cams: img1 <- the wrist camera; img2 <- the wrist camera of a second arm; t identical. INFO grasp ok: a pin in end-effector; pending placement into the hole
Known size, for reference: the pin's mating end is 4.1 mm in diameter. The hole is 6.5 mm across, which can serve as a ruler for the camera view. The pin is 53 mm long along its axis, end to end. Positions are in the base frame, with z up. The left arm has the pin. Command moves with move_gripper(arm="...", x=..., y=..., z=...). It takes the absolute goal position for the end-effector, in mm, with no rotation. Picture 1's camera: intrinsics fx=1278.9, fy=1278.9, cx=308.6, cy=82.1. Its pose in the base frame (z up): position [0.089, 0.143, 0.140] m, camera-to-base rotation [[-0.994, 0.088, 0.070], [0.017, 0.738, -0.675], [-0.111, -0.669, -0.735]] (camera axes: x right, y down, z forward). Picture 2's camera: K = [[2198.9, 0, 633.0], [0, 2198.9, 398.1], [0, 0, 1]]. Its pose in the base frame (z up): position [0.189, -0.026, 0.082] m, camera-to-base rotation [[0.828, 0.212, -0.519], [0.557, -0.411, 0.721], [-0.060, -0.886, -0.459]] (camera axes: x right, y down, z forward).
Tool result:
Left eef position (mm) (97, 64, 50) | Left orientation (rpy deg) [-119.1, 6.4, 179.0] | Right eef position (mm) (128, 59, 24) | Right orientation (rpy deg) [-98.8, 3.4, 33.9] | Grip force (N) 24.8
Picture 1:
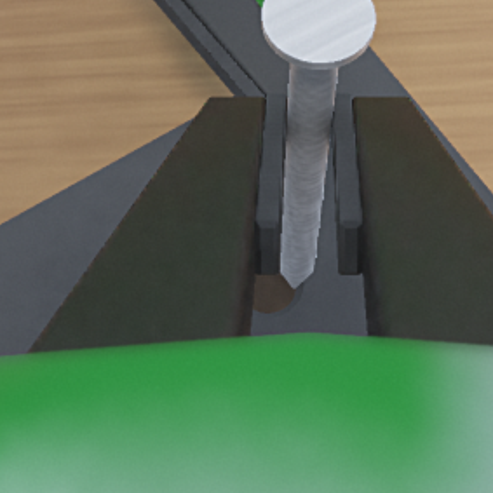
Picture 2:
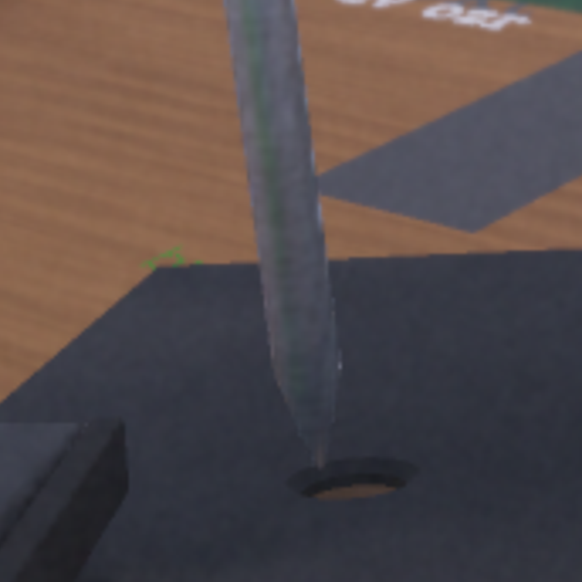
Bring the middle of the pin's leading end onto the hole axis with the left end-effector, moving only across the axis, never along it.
move_gripper(arm="left", x=100, y=64, z=50)

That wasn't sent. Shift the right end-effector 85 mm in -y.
move_gripper(arm="right", x=128, y=-26, z=24)
